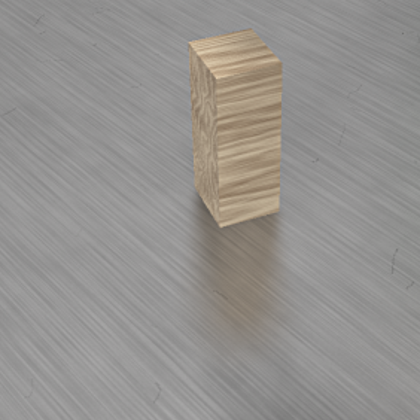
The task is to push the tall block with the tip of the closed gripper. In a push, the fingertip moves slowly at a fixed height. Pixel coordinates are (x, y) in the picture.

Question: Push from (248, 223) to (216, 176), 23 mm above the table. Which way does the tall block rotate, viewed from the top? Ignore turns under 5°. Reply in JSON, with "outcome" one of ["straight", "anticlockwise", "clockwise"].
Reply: {"outcome": "clockwise"}

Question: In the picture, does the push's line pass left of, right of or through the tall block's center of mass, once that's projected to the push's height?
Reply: Left of it

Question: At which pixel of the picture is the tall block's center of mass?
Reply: (235, 129)

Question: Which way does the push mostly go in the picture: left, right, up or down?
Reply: up
